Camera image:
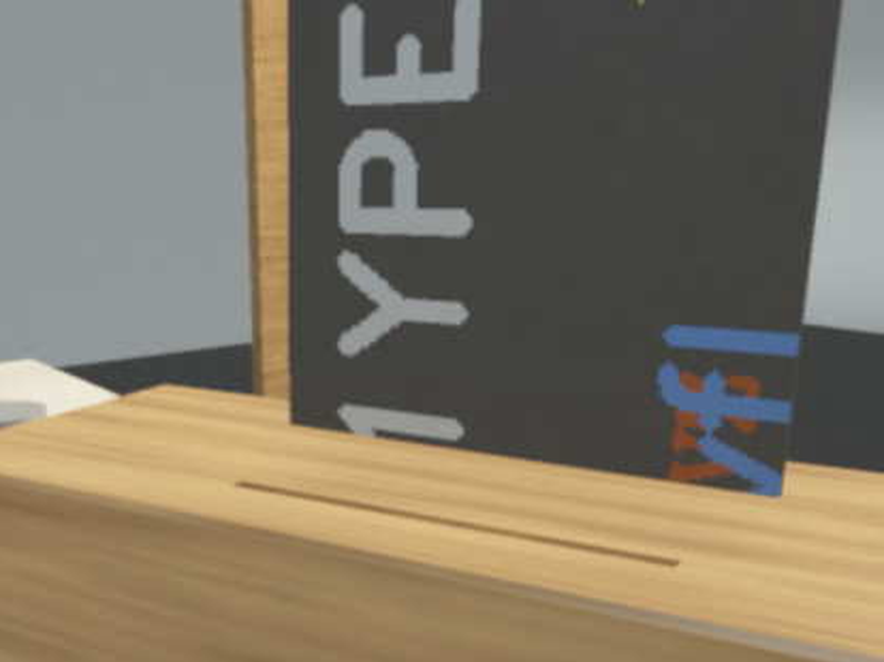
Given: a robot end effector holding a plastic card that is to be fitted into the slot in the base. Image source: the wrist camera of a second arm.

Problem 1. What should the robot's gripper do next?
Shift the plastic card 7.8 mm left and 5.9 mm away from the camera. Then guide it straight in.
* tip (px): (503, 456)
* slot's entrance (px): (429, 518)
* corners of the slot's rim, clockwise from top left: (230, 485), (242, 481), (682, 560), (673, 567)
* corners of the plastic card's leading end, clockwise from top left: (298, 426), (303, 425), (765, 494), (762, 496)
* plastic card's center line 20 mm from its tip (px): (513, 262)
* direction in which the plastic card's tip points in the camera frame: [0.03, 0.95, 0.30]
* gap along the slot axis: 8.9 mm
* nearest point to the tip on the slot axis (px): (430, 441)
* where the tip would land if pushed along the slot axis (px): (501, 537)
